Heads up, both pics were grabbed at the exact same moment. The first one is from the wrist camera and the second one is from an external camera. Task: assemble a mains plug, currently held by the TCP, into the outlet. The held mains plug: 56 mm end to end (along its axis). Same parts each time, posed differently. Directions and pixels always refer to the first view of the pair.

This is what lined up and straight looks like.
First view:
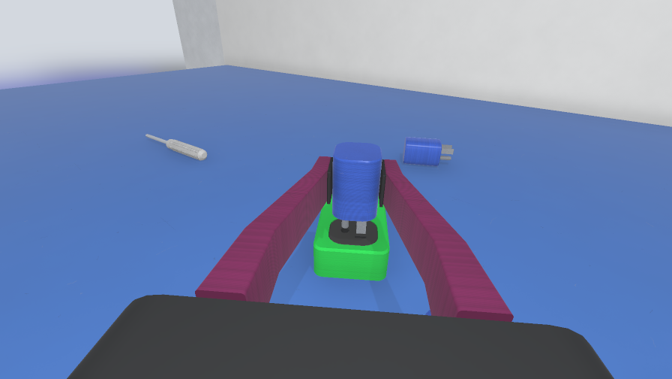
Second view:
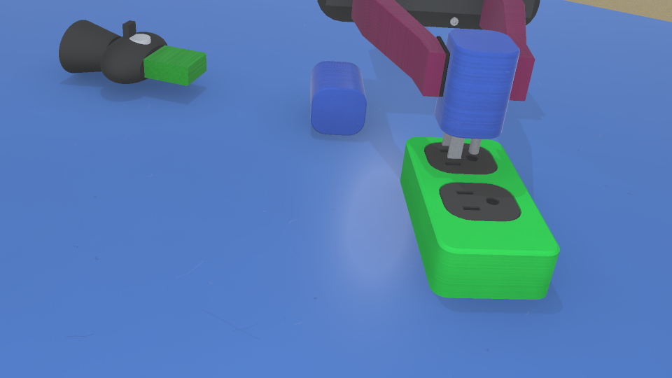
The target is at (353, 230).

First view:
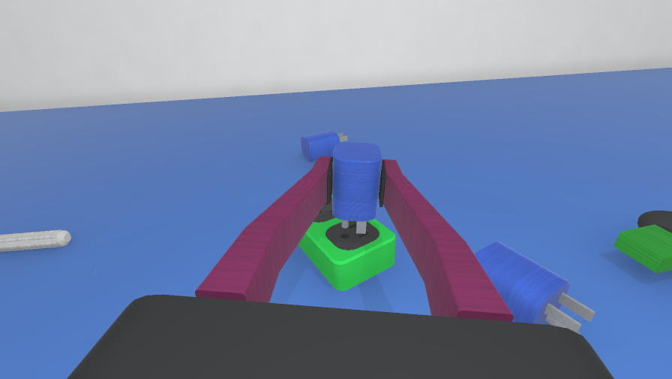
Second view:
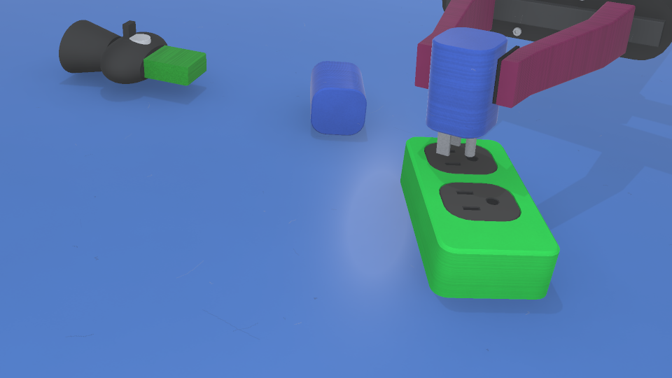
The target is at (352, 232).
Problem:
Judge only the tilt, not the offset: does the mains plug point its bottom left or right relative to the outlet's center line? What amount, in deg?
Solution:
4° left
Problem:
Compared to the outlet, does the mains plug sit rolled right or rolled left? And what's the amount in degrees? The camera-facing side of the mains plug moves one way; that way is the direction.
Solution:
37° left
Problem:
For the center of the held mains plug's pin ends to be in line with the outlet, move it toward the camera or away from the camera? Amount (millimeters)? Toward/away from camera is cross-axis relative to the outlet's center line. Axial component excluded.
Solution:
2 mm toward

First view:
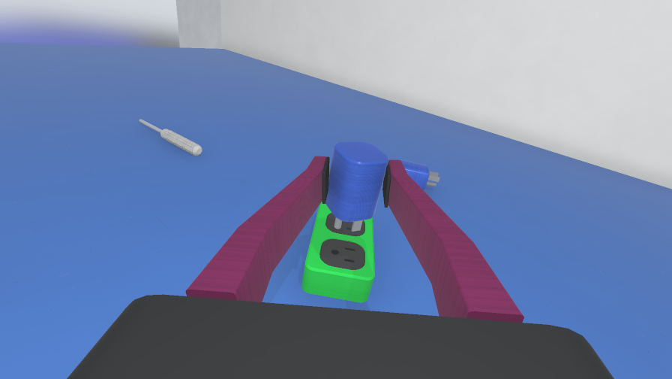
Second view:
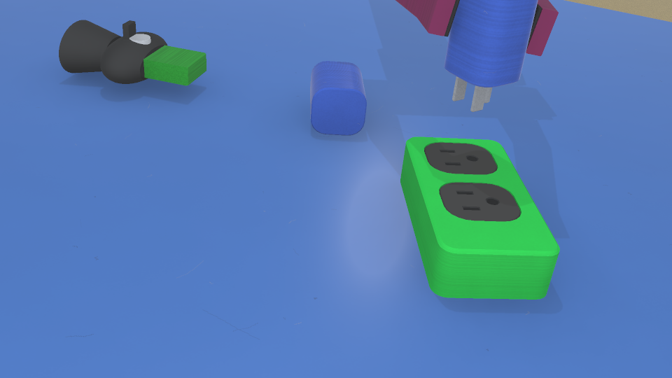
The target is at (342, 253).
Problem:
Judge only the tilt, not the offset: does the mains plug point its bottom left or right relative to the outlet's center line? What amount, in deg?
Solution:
0°
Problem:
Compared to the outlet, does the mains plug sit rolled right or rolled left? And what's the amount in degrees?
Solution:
30° right
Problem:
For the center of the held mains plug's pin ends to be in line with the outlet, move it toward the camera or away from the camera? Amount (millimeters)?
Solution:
4 mm away

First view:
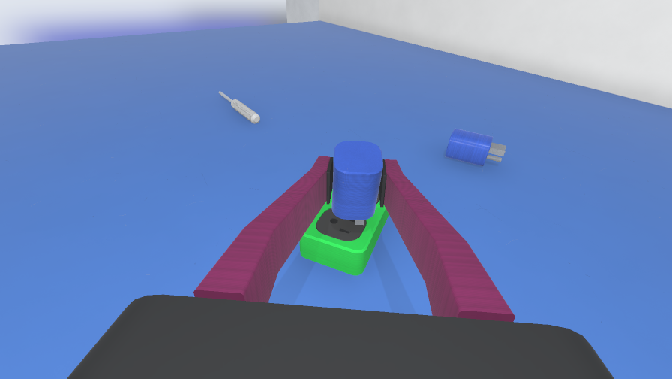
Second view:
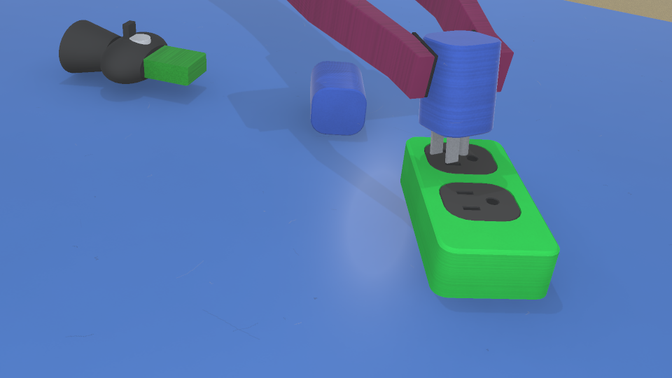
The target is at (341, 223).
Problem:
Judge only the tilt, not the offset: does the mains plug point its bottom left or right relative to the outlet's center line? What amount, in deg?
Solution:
1° left
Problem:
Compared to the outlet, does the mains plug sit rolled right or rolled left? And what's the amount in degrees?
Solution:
22° right
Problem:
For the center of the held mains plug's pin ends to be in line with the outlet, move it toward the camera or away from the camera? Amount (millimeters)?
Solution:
3 mm toward

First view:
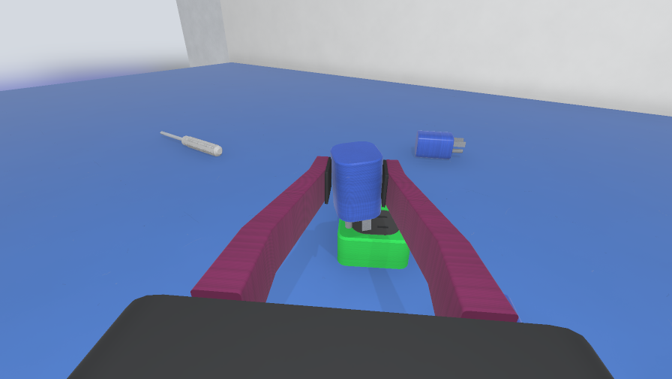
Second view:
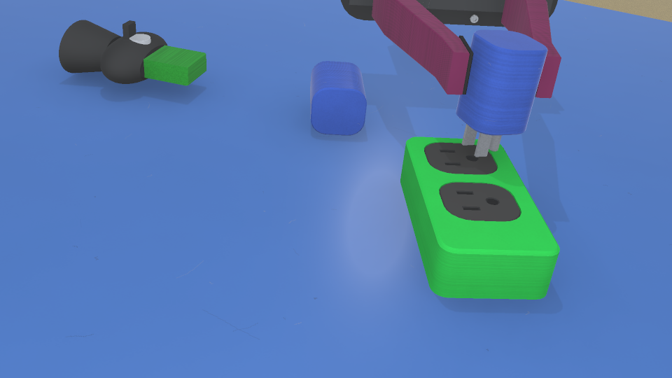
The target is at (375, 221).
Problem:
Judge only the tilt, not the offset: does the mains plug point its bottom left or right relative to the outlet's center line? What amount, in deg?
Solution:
3° right
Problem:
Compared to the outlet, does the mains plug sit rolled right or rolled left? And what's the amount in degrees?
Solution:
16° right
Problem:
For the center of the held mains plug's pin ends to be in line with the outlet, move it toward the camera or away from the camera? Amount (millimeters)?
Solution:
8 mm away

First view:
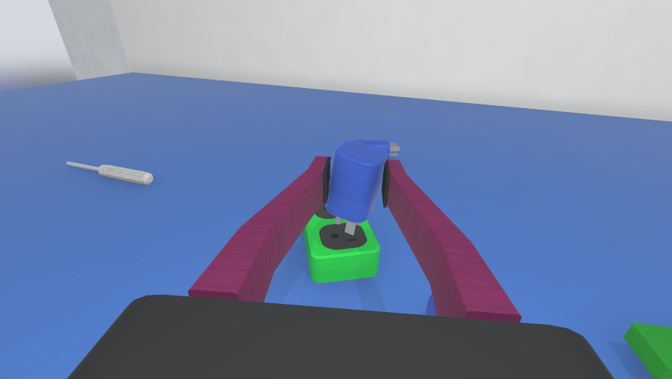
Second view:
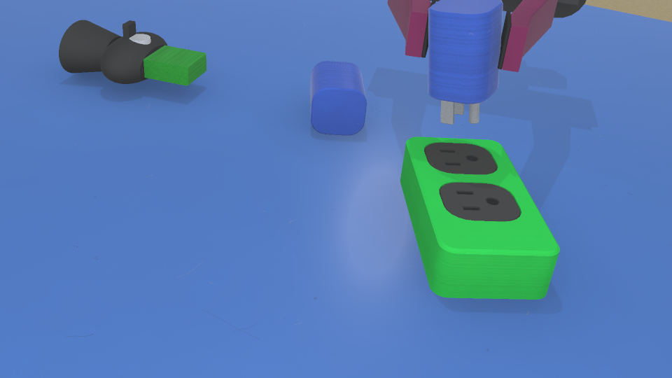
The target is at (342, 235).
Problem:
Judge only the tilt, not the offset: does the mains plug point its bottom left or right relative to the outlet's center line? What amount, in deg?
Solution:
8° left
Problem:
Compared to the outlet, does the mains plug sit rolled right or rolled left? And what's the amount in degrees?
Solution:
34° left
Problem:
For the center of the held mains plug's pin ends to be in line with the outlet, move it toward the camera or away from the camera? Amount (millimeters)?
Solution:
10 mm away
